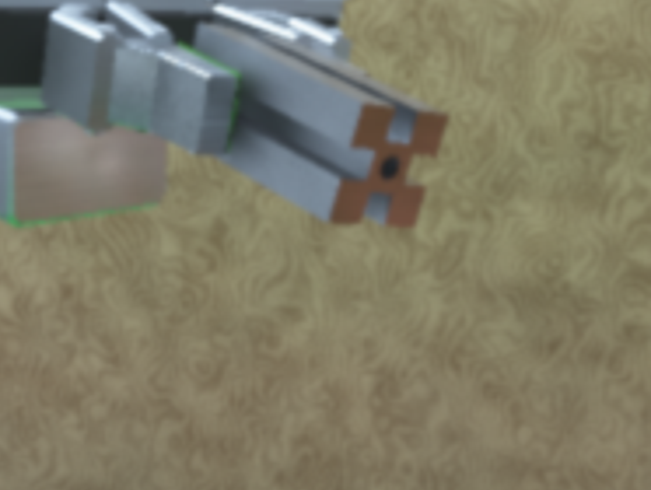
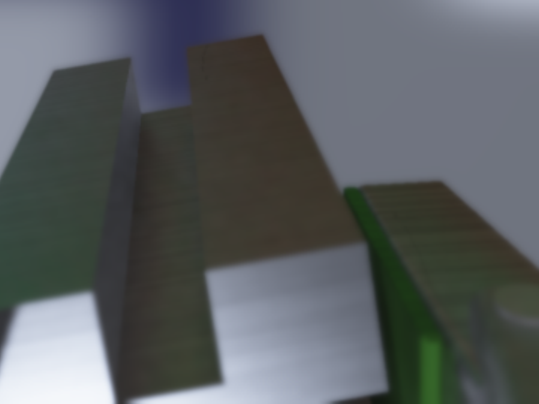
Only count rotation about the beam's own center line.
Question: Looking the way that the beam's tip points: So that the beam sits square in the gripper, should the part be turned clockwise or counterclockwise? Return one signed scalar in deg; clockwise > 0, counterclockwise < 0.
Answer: 7
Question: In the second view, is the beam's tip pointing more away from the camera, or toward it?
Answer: Away
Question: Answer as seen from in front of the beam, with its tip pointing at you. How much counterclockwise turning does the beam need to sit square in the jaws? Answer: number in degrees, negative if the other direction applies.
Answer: 7
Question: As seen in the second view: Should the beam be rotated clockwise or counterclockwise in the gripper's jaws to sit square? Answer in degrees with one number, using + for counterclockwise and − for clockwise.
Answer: -7
